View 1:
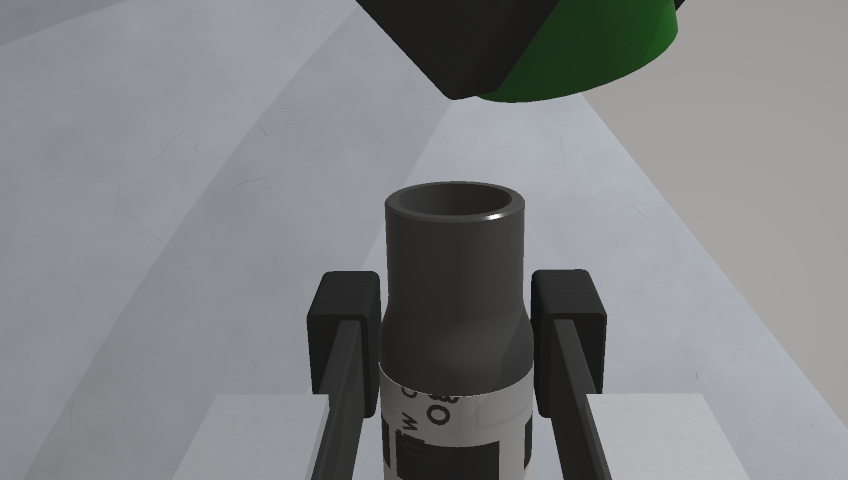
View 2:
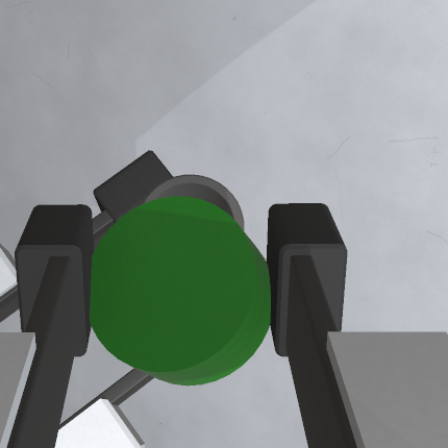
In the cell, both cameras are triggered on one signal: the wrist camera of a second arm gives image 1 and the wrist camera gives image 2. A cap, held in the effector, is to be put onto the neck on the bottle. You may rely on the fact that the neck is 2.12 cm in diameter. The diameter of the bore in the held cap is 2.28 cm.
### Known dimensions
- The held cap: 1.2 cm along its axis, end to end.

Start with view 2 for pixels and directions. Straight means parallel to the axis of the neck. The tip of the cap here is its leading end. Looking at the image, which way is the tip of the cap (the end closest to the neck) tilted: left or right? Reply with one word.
right
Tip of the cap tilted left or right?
Right
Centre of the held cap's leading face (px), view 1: (567, 54)
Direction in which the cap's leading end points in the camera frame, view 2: [0.35, 0.36, 0.87]
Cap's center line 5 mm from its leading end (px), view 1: (559, 17)
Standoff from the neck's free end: 22.1 mm
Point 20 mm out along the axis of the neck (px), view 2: (191, 196)
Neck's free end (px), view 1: (454, 198)
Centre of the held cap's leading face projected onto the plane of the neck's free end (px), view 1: (561, 219)
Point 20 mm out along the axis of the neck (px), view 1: (453, 63)
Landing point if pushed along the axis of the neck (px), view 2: (191, 319)
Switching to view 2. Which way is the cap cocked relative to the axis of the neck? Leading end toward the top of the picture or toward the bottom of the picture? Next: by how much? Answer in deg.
Down, 6°
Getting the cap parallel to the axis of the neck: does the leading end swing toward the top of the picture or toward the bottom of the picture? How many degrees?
Up, 6°
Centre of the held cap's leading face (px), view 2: (192, 301)
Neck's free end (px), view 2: (190, 225)
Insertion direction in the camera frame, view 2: [0.02, 0.28, 0.96]
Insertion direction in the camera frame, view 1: [0.02, 0.94, 0.33]
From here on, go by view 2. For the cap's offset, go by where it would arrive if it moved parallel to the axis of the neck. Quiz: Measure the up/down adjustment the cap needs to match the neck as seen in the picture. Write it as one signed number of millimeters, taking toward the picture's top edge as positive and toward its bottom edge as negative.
+18.3 mm
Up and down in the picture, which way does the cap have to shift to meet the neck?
Up
